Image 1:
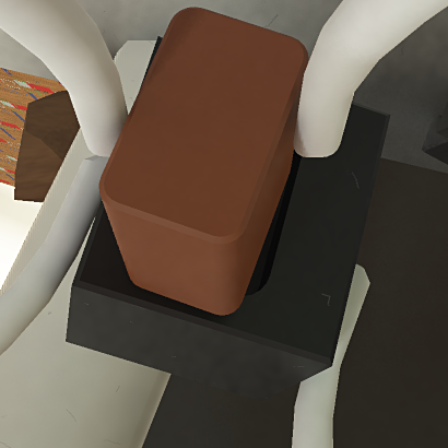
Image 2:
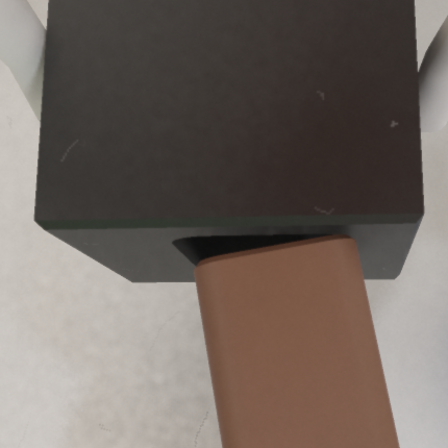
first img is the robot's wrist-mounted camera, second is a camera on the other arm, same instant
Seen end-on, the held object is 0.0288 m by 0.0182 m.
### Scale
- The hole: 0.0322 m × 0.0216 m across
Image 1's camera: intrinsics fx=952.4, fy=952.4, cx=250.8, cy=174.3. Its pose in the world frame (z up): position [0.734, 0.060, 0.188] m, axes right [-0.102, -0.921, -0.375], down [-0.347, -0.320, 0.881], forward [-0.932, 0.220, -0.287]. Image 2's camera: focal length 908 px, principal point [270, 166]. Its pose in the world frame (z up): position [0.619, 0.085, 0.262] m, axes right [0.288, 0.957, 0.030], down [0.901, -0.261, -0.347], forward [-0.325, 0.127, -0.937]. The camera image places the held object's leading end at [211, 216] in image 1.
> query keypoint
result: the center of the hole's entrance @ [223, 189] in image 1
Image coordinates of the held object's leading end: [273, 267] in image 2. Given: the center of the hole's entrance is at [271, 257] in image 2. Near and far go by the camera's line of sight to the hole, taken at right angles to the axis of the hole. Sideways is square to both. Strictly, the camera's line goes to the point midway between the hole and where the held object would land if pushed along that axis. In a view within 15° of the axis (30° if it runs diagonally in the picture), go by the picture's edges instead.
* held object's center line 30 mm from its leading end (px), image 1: [207, 138]
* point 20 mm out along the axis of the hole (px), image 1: [248, 144]
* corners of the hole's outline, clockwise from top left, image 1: [187, 81], [310, 122], [262, 304], [128, 262]
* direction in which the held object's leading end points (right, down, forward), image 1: [-0.02, 0.37, 0.93]
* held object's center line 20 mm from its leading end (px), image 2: [304, 435]
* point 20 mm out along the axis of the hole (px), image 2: [271, 418]
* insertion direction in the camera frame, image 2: [0.00, -0.97, 0.26]
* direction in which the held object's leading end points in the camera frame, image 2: [-0.18, -0.95, 0.27]
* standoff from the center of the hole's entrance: 2.1 mm
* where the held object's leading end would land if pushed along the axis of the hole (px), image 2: [273, 250]
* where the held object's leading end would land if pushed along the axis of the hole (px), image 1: [209, 220]
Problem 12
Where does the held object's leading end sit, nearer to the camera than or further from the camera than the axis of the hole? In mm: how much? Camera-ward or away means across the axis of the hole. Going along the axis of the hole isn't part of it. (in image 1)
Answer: nearer, 5.8 mm
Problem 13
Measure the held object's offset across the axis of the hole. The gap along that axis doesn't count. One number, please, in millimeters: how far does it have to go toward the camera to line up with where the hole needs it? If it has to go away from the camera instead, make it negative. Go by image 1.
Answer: -5.8 mm
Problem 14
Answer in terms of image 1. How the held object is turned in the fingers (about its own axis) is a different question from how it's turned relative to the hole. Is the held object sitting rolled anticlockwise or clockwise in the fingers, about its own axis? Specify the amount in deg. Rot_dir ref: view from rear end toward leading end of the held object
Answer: clockwise, 20.0°
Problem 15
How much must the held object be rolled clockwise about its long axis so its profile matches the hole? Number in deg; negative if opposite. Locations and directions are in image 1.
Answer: -4.7
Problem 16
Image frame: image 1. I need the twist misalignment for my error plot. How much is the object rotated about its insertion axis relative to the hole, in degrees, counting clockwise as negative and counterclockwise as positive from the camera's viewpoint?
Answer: -4.7°
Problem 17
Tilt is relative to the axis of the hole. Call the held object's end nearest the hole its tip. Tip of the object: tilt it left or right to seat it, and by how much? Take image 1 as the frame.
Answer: Left by 10.1°
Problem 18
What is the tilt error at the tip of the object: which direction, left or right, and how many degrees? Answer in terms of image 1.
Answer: Right, 10.1°
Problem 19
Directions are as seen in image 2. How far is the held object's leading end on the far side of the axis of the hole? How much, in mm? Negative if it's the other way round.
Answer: -5.8
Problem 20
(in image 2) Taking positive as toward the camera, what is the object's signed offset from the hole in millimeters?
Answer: +5.8 mm
